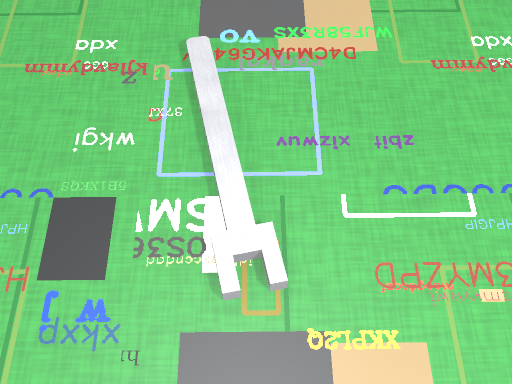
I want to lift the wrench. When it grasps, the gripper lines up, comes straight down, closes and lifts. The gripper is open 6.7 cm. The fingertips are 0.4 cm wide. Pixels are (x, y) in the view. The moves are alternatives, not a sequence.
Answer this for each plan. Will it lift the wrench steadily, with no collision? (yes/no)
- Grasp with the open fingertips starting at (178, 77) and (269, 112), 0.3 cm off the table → no
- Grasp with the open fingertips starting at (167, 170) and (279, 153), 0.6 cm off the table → yes
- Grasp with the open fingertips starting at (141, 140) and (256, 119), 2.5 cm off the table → no
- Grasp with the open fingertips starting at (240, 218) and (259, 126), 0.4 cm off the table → no
